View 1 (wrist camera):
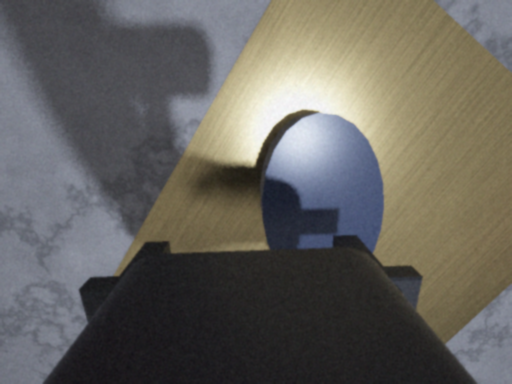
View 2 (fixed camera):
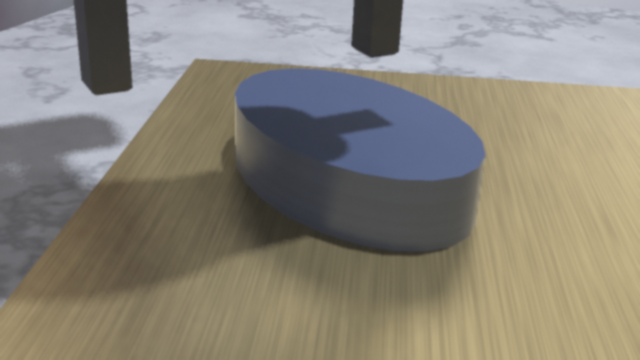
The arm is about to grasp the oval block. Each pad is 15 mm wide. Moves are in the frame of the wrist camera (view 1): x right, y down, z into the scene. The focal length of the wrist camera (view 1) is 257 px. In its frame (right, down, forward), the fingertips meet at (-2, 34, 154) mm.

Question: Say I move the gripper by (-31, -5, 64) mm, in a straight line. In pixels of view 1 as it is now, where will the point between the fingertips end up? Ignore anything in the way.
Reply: (217, 225)

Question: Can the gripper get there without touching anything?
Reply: No.
